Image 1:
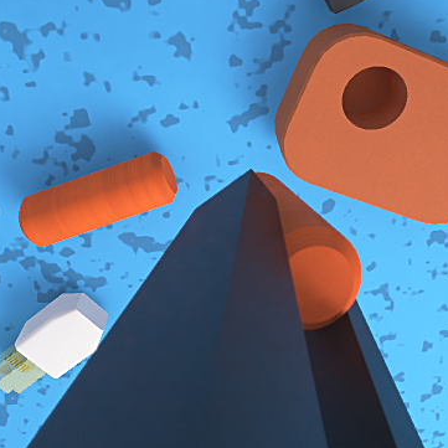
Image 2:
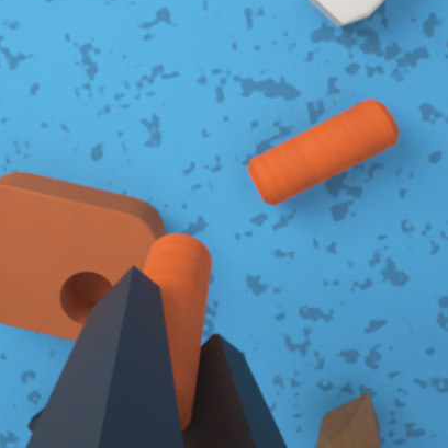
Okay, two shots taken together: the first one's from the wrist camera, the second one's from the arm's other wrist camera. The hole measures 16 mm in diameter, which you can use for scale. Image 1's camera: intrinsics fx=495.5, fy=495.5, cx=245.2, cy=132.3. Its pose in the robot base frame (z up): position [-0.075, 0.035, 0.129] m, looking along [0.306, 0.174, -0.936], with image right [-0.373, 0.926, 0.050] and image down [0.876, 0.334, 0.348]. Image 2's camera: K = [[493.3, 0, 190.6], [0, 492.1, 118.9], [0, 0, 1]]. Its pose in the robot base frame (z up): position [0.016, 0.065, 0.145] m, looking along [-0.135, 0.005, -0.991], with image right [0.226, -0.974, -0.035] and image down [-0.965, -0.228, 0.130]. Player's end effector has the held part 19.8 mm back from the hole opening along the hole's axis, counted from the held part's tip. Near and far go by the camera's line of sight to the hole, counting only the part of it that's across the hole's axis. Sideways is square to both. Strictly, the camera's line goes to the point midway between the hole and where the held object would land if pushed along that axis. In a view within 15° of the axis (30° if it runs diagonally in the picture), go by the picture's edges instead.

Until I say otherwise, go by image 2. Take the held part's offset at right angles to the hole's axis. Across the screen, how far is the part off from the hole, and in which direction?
18.7 mm to the right

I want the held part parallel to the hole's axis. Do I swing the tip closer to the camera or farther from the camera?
farther

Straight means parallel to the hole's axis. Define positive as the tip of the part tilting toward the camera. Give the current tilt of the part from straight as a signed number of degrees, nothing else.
15.2

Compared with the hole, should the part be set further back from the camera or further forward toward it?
Further back

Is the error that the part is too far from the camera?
No

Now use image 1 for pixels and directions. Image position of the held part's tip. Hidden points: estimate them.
(254, 203)

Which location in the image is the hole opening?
(374, 98)

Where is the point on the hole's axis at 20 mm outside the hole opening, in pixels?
(403, 126)

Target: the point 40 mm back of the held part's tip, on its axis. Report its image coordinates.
(313, 281)

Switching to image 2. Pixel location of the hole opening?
(88, 298)

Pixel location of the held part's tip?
(181, 255)

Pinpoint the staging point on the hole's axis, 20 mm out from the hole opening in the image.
(67, 339)

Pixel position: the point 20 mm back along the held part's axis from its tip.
(166, 318)

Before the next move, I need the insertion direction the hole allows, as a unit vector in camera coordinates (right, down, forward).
[0.04, -0.13, 0.99]

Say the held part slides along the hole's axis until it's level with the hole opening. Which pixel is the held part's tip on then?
(185, 225)

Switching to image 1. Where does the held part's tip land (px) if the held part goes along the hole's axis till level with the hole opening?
(249, 165)
